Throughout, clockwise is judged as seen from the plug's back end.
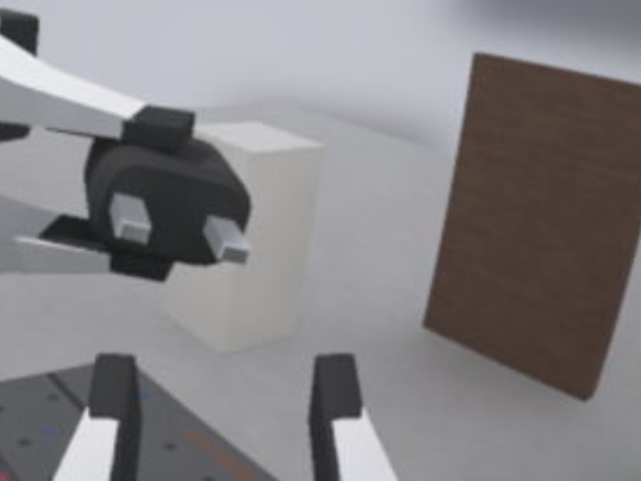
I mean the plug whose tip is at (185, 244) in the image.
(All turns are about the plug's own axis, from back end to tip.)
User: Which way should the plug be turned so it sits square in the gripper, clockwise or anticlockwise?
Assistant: Clockwise

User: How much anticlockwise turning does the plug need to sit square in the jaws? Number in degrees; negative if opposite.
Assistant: -11
